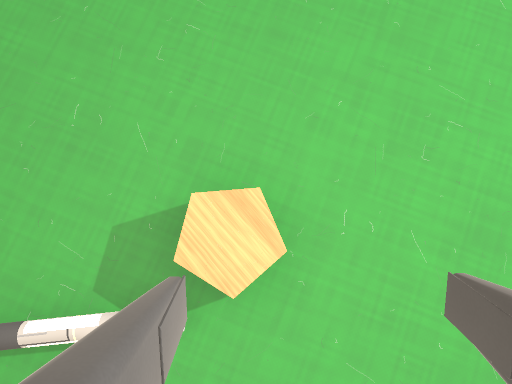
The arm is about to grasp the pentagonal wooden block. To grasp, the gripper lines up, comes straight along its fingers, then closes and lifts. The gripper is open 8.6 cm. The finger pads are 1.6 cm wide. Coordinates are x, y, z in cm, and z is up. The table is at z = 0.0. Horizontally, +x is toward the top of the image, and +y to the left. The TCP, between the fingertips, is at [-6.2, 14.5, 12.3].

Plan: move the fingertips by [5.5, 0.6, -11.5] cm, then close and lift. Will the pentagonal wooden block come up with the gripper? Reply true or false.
false

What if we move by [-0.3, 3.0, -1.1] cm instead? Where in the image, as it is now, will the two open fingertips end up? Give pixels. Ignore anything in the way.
[108, 301] and [347, 298]
